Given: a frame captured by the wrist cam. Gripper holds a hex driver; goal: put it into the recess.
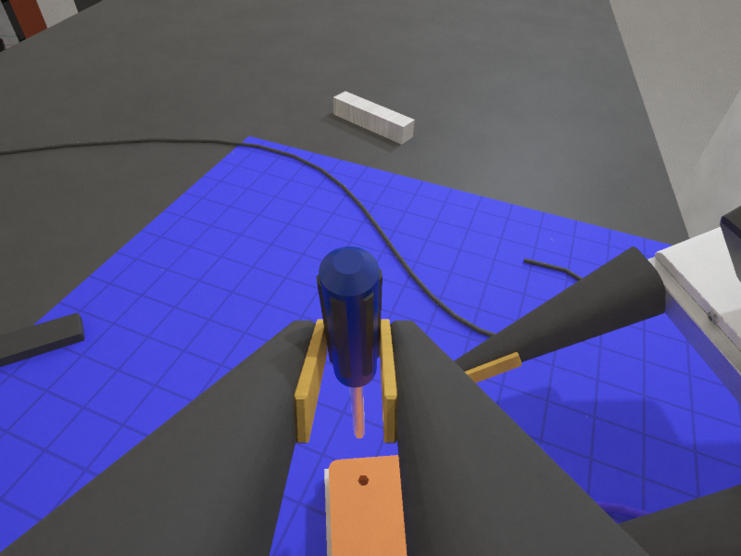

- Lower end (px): x=359, y=433
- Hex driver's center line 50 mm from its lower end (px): x=356, y=382
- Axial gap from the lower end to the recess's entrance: 40.6 mm
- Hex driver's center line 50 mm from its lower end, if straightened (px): x=363, y=355
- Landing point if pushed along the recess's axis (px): x=357, y=477

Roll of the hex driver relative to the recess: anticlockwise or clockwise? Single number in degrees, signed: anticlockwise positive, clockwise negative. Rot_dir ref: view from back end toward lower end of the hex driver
-5.3

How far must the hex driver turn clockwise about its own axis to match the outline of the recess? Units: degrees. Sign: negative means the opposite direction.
-5.3

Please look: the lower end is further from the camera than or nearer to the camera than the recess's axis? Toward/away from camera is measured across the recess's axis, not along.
Further

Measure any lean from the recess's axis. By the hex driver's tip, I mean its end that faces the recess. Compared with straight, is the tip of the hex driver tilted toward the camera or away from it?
The tip is tilted 10.3° away from the camera.

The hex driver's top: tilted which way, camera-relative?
Toward the camera.
